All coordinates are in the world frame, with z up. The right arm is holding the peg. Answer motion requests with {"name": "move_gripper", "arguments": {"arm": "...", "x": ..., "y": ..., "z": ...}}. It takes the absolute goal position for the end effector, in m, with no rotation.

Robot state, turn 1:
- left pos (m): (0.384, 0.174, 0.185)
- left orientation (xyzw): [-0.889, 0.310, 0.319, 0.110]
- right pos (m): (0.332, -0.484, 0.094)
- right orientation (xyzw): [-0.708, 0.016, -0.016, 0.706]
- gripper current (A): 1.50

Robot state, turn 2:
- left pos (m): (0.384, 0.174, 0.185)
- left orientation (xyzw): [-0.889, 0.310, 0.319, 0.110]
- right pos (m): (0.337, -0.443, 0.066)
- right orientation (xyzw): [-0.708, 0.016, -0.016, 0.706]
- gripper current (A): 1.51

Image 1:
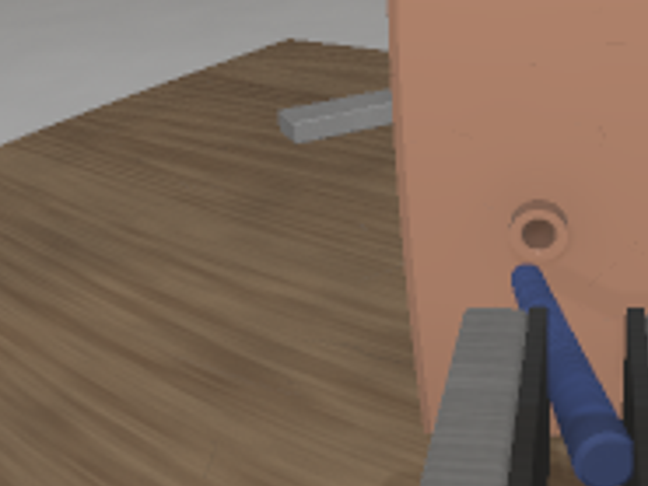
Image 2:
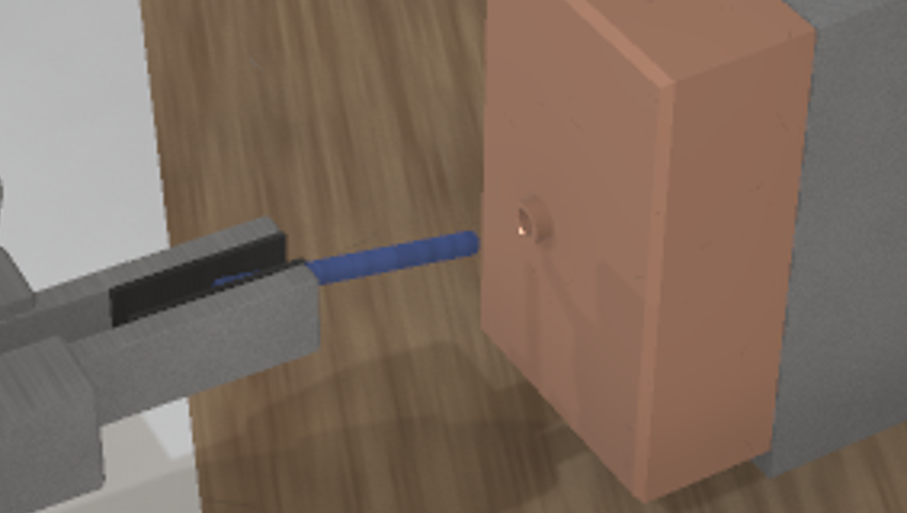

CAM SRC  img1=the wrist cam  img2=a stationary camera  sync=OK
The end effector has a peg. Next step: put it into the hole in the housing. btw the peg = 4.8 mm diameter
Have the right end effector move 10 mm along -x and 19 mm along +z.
{"name": "move_gripper", "arguments": {"arm": "right", "x": 0.327, "y": -0.443, "z": 0.085}}
